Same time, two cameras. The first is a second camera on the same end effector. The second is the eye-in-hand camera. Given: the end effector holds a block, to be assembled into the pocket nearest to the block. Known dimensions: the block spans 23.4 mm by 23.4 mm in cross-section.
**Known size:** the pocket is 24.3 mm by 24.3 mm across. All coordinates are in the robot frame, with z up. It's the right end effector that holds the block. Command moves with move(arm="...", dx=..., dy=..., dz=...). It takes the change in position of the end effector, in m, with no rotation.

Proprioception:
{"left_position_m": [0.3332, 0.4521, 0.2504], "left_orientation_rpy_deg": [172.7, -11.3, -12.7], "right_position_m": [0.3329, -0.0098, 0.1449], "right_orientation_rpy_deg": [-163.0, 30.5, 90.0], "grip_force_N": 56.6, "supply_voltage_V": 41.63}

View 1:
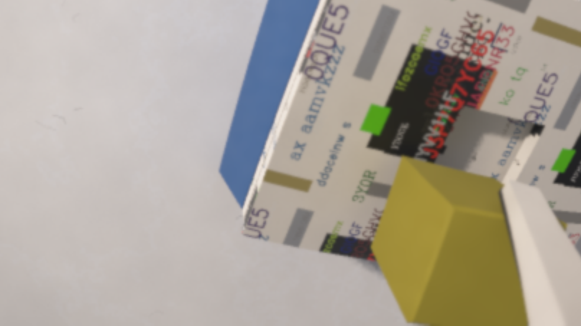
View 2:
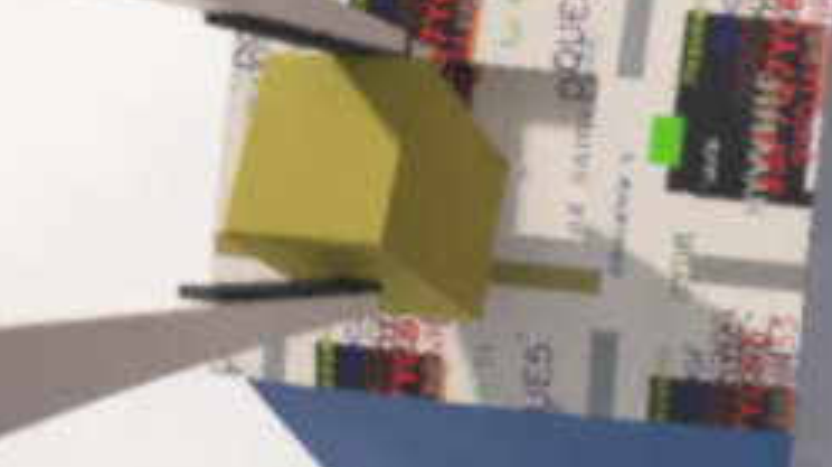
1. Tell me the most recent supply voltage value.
41.63 V
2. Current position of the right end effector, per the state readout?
[0.3329, -0.0098, 0.1449]
